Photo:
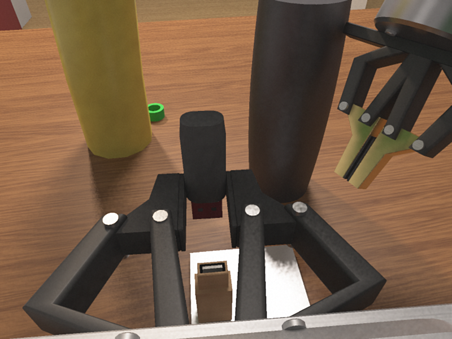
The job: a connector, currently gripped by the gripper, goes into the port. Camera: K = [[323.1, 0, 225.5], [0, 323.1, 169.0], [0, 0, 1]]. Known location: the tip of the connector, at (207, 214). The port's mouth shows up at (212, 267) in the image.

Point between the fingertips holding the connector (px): (205, 182)
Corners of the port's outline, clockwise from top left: (199, 264), (224, 262), (225, 271), (199, 273)
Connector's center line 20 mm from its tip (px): (205, 178)
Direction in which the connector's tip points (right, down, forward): [0.00, 0.76, 0.65]
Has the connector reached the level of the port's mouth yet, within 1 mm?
No
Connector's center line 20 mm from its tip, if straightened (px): (205, 178)
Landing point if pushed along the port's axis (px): (210, 268)
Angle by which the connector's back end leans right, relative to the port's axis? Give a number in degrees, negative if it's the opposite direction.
0.0
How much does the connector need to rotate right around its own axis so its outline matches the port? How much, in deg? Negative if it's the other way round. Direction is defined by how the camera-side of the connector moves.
1.2
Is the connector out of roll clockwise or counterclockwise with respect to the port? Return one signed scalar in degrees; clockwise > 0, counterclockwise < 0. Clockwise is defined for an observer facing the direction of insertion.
1.2
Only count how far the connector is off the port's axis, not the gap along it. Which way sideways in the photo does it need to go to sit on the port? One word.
right
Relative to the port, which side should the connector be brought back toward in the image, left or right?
Right
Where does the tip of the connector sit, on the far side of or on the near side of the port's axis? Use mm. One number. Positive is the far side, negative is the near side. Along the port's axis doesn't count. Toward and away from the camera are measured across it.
0
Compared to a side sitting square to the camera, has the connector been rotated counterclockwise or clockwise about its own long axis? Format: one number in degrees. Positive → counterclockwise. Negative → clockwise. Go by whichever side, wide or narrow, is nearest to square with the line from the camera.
-0.5
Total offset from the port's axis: 1 mm
